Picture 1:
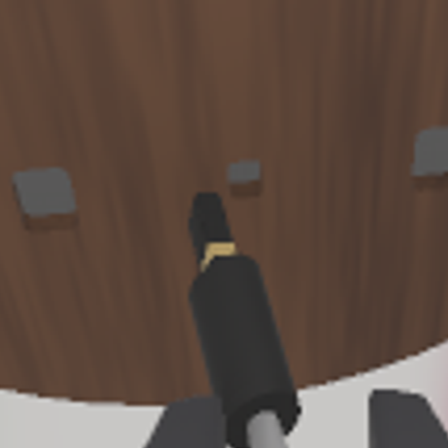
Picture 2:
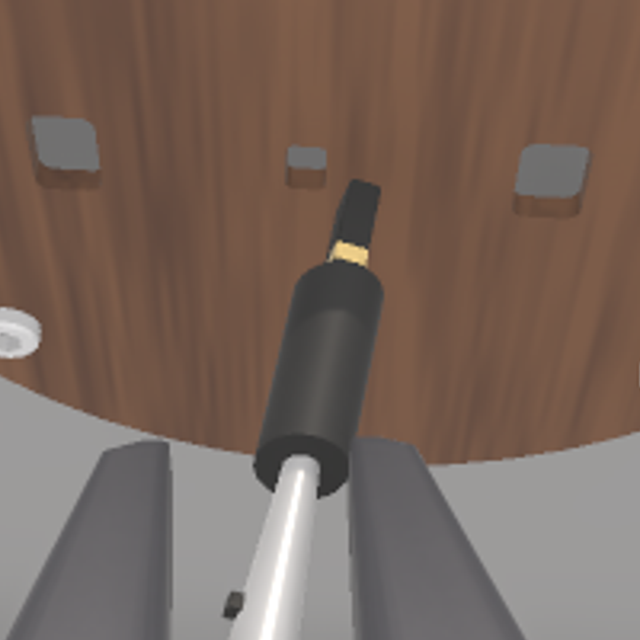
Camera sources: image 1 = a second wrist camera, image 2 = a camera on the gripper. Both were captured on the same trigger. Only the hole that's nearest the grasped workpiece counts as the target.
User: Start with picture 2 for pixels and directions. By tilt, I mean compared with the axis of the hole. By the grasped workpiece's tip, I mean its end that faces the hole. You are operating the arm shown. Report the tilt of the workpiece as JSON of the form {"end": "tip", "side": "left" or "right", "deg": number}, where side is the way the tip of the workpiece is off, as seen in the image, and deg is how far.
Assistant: {"end": "tip", "side": "right", "deg": 7}
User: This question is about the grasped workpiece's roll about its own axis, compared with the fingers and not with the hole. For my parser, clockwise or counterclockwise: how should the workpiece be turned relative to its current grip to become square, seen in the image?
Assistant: counterclockwise
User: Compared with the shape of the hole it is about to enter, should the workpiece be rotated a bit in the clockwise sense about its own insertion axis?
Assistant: No
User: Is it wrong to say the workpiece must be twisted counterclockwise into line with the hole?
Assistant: No
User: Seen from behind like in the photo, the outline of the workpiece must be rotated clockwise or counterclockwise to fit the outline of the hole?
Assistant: counterclockwise
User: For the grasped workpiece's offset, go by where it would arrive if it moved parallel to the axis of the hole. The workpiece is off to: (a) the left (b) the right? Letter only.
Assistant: b
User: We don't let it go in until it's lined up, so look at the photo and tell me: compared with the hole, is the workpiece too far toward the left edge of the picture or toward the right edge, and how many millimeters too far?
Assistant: Toward the right edge, 4.2 mm
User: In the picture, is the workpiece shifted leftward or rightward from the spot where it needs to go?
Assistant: It's shifted rightward.
